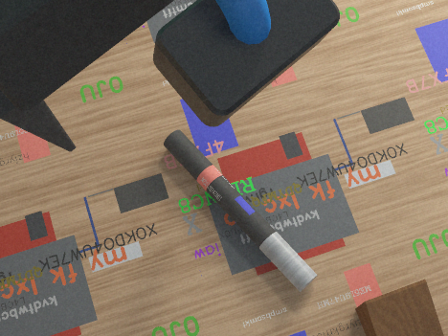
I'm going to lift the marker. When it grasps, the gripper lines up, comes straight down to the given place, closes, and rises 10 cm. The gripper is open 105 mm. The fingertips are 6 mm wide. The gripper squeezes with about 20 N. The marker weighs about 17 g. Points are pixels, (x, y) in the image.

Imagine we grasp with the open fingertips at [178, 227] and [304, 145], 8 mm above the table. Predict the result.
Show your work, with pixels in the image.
Way in: clear.
The fingers overlap it by 8 mm from their tips.
Width at the pads: 15 mm
Once gripped, the pads press on it head-on.
Weight: about 17 g
Center of mass: [238, 208], 12 mm horizontally from the middle of where it's gripped
The pads can hold that.
Answer: It's held firmly, and lifts cleanly.
